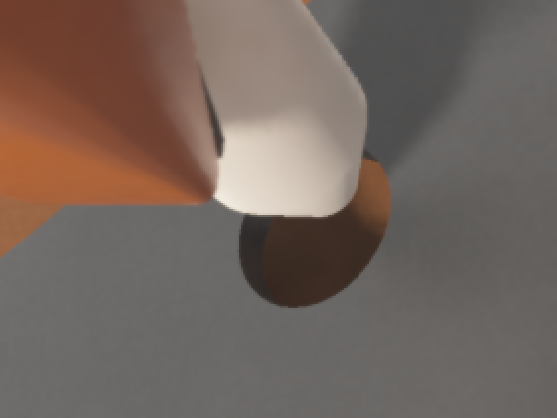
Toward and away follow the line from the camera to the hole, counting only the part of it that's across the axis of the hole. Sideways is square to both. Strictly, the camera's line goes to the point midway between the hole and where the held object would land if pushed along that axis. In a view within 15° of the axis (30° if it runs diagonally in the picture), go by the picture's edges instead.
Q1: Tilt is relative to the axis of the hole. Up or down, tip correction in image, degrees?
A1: Up 8.7°

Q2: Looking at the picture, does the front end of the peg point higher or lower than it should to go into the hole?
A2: lower

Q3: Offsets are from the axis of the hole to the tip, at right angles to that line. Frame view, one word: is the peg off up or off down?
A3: up

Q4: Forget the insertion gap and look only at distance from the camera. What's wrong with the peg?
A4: Too close to the camera.

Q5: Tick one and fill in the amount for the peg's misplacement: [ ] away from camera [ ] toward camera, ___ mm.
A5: Toward camera, 3.3 mm

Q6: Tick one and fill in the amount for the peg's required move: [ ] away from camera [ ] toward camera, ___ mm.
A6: Away from camera, 3.3 mm

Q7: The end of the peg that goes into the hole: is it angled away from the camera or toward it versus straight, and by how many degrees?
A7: Away from the camera, 5.3°

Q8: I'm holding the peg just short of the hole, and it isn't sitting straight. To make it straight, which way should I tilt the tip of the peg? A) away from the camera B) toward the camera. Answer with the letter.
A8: B

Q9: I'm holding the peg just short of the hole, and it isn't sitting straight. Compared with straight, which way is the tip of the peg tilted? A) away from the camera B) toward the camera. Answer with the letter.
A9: A
